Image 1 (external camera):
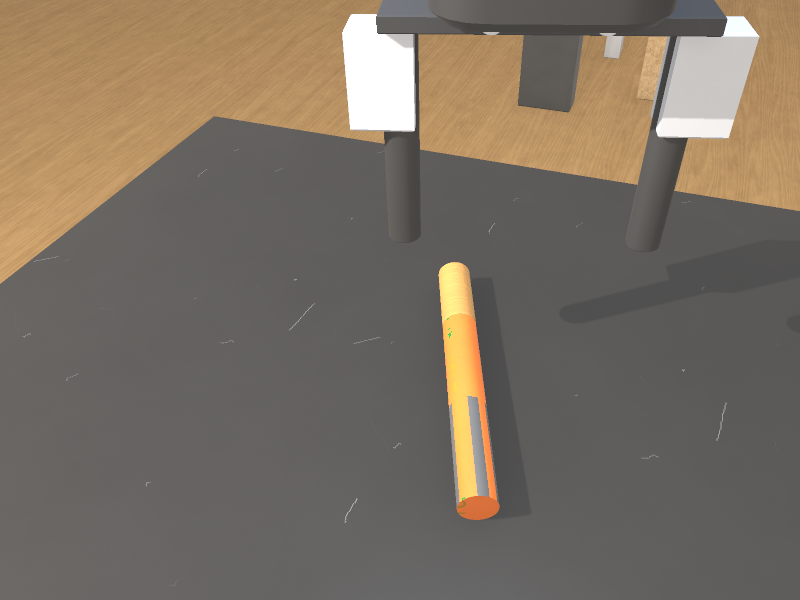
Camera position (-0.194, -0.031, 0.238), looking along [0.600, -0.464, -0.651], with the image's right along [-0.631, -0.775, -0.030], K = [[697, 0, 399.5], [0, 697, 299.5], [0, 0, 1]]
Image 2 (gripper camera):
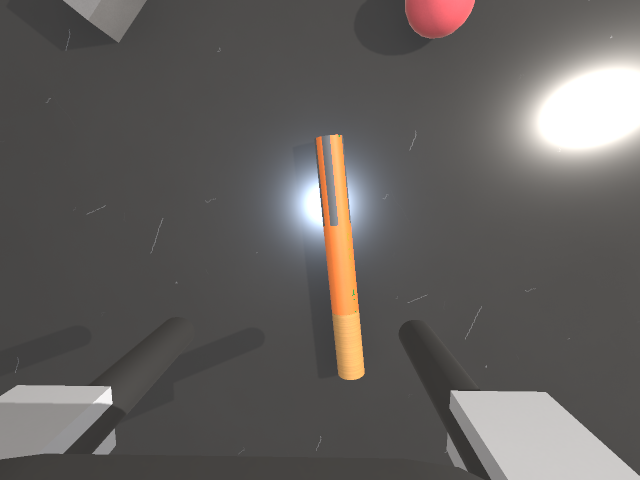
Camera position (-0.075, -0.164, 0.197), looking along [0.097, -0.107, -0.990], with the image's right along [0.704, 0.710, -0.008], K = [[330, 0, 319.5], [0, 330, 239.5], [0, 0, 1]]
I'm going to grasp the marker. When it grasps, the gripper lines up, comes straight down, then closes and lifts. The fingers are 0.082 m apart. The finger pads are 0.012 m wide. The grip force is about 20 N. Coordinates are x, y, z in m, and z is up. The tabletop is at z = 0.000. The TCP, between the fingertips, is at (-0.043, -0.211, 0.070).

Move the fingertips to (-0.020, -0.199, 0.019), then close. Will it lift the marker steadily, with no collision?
No
